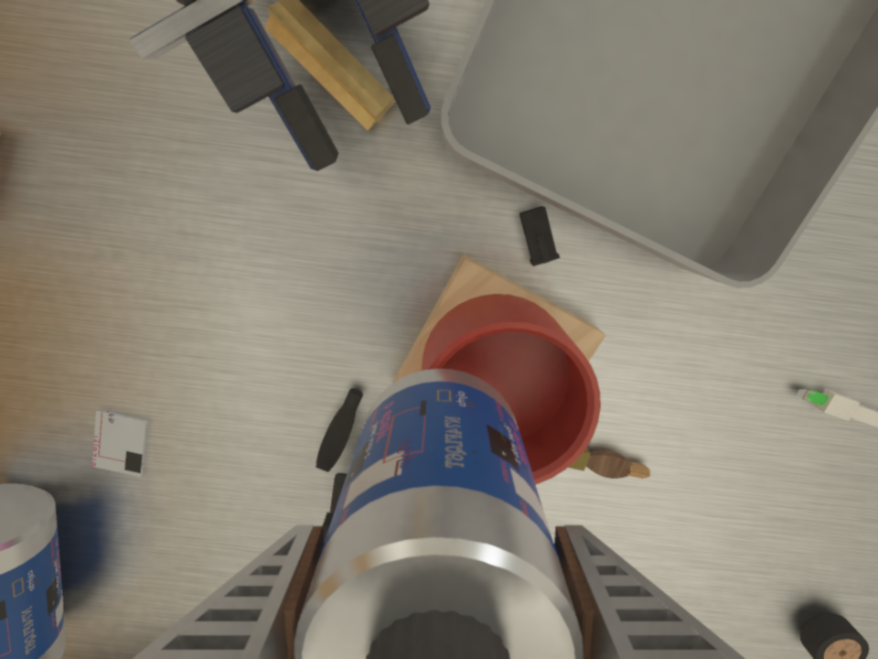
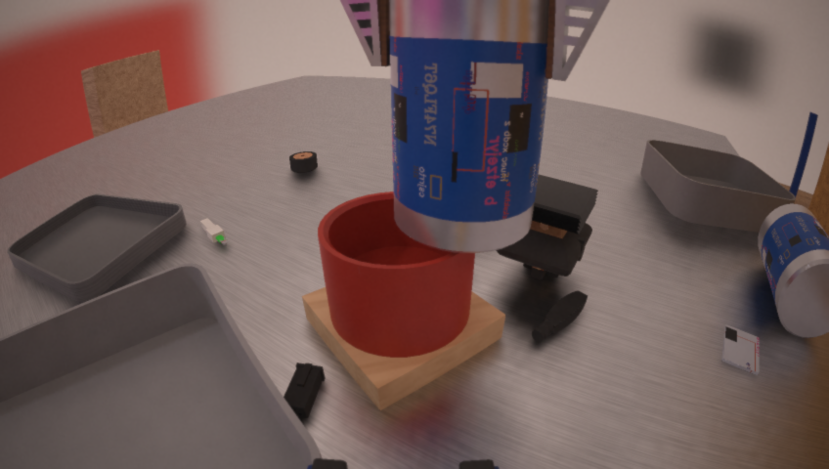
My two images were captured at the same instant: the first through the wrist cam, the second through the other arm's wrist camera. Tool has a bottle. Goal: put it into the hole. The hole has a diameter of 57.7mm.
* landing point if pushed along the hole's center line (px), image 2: (462, 224)
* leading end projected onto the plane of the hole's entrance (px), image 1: (440, 435)
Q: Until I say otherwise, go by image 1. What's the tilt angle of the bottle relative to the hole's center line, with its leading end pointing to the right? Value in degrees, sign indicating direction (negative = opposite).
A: 0
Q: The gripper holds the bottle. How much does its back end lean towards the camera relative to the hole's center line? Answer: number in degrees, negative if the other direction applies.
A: +1
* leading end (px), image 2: (462, 218)
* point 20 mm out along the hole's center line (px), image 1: (517, 436)
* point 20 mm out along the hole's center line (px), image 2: (395, 178)
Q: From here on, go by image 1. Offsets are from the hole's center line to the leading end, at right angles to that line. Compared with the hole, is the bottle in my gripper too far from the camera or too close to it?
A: It's too far from the camera.
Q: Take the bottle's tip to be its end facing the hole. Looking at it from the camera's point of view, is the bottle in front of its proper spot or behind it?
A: behind
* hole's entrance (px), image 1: (509, 409)
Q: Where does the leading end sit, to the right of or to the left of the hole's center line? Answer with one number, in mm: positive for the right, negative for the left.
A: -26.2
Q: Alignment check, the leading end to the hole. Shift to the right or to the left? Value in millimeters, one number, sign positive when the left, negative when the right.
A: -26.2
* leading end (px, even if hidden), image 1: (440, 439)
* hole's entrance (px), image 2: (397, 223)
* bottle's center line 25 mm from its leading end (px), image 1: (440, 477)
